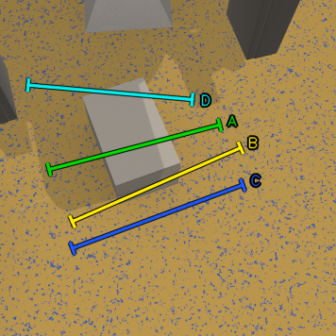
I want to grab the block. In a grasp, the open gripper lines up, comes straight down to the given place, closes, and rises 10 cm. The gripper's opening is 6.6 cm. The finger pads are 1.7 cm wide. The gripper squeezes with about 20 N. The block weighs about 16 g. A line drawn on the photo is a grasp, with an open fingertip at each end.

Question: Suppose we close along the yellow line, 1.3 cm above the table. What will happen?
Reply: It's held firmly, and lifts cleanly.
